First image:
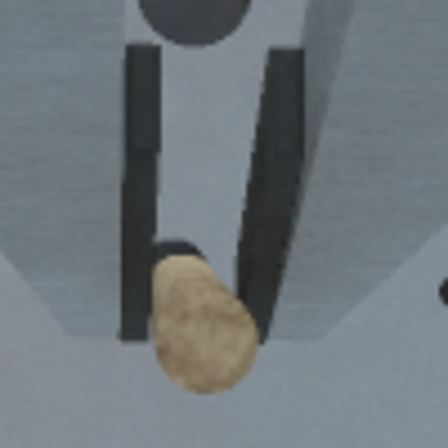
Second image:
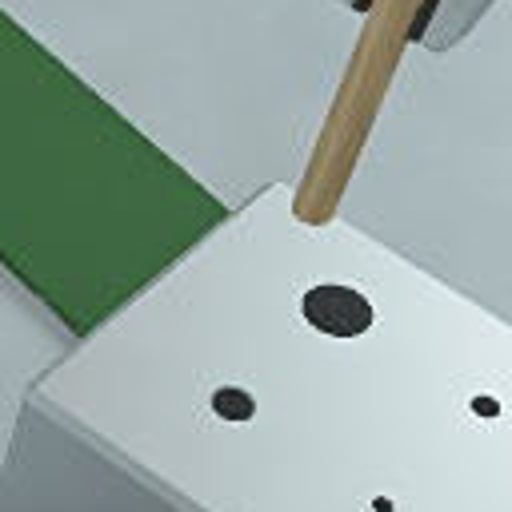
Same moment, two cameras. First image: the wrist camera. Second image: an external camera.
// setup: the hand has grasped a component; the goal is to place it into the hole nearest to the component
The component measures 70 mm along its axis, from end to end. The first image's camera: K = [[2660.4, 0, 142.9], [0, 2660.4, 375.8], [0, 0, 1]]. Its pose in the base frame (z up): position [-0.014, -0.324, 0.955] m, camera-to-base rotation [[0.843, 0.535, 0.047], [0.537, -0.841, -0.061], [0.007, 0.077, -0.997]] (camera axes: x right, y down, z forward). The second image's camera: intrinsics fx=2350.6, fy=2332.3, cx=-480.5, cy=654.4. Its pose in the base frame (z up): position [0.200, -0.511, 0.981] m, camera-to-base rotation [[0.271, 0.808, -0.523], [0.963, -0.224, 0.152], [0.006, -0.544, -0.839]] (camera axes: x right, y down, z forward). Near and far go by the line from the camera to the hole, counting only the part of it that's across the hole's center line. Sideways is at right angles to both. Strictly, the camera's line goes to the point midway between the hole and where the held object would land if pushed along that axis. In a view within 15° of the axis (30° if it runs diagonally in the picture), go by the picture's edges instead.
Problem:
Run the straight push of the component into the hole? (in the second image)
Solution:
Yes. It's lined up and straight, so guide it straight in.
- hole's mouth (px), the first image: (174, 273)
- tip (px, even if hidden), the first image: (182, 290)
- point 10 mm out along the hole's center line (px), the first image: (176, 276)
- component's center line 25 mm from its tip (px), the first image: (189, 305)
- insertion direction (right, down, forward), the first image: [-0.01, -0.08, 1.00]
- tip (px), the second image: (311, 213)
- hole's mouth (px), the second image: (233, 403)
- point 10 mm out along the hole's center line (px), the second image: (249, 364)
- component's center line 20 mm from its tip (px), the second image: (351, 115)
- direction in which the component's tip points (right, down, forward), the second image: [-0.01, 0.54, 0.84]
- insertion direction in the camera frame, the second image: [-0.01, 0.54, 0.84]
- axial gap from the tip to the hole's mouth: 44.4 mm
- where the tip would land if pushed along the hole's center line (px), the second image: (233, 402)
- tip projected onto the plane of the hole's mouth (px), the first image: (173, 271)
